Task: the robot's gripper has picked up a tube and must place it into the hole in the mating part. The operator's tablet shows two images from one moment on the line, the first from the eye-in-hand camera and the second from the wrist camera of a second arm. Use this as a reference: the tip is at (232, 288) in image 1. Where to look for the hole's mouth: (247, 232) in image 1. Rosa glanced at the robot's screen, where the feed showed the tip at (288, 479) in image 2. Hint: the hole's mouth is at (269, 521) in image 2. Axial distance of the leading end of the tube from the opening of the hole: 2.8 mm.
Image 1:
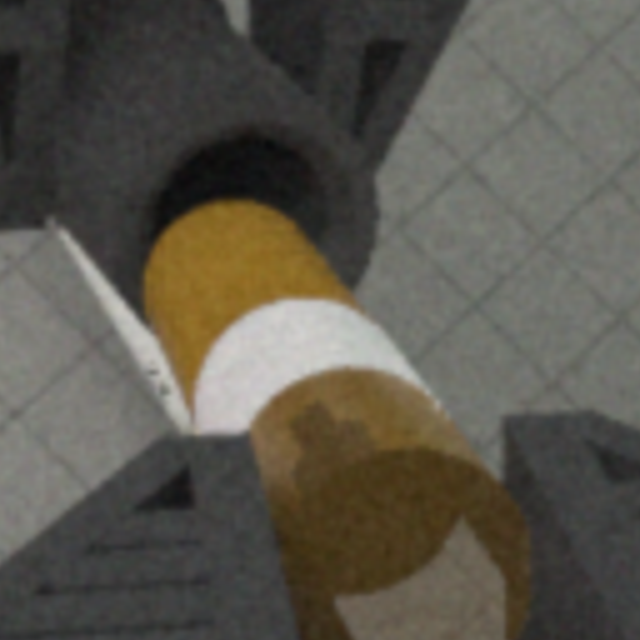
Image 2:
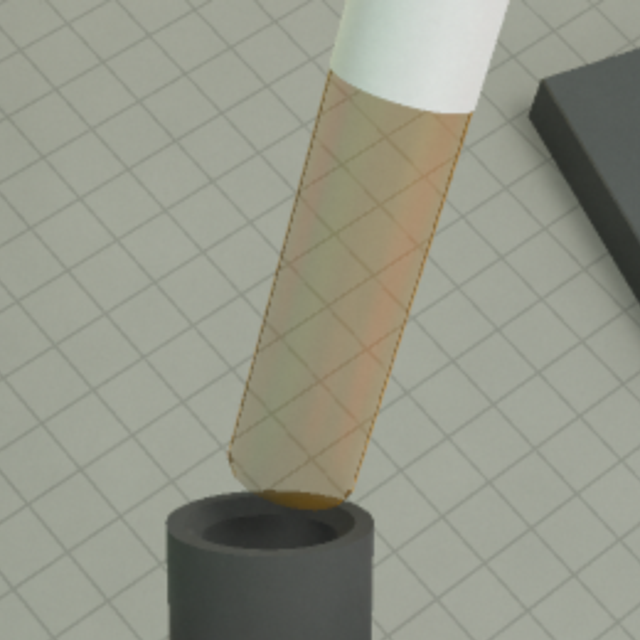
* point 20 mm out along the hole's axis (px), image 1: (365, 358)
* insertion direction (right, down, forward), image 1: [-0.36, -0.42, 0.83]
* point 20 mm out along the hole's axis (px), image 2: (268, 278)
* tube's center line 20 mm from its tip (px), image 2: (353, 255)
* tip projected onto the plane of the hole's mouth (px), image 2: (288, 511)
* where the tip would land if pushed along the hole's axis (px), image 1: (216, 271)
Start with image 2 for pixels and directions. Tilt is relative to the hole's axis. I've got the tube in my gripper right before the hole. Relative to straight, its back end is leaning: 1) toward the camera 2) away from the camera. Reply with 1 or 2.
1
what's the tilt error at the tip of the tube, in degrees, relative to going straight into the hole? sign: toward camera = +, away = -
-10°
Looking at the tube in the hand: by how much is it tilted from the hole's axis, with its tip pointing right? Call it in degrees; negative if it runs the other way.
-14
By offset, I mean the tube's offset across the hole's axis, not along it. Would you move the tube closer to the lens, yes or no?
Yes
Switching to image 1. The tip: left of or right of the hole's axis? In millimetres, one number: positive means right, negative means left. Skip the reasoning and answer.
-2
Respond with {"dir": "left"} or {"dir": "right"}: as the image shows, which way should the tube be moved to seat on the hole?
{"dir": "right"}
